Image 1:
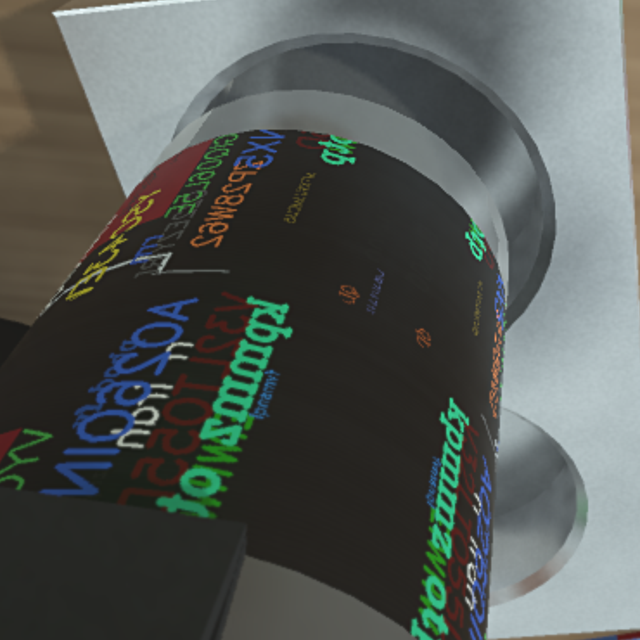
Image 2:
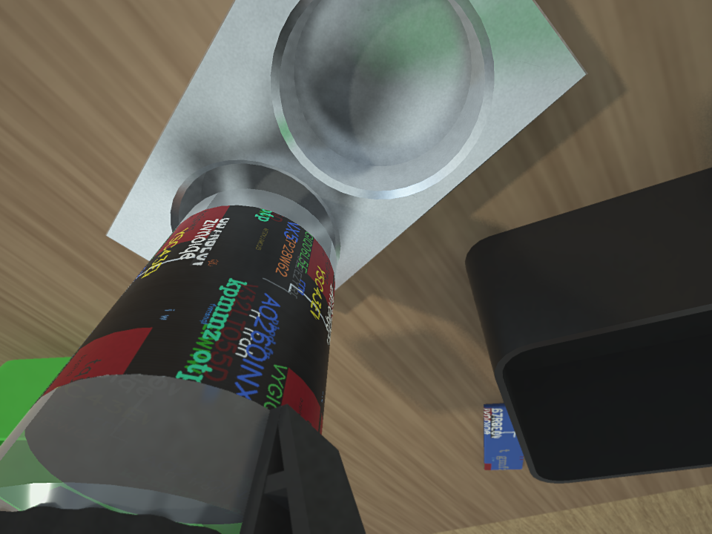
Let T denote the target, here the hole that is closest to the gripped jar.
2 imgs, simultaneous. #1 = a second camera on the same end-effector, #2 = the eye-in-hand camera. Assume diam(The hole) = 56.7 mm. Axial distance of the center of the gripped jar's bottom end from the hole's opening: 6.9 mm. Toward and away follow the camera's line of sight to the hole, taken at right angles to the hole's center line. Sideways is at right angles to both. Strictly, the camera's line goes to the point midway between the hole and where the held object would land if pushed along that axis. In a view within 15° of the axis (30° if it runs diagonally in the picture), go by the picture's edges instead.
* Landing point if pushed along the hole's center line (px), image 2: (265, 247)
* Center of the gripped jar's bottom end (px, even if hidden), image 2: (259, 258)
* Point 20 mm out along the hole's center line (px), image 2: (238, 276)
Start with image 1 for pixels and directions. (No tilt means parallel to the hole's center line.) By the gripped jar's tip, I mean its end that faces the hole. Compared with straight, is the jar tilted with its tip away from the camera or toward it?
It's tilted with its tip toward the camera.
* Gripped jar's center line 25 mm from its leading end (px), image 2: (241, 306)
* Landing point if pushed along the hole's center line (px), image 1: (339, 227)
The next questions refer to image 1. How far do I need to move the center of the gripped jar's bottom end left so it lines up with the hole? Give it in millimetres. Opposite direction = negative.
-3.2
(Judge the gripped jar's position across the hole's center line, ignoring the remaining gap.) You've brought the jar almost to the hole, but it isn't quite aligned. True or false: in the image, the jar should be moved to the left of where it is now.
False
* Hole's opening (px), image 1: (362, 223)
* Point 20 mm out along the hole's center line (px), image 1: (338, 295)
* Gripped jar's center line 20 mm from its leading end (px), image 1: (299, 336)
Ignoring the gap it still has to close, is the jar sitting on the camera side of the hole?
No
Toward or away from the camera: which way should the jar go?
Toward the camera
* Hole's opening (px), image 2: (256, 241)
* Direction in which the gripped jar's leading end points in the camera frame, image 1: [0.01, -0.57, 0.82]
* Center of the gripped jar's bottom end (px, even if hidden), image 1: (330, 249)
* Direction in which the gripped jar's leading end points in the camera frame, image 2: [0.01, -0.57, 0.82]
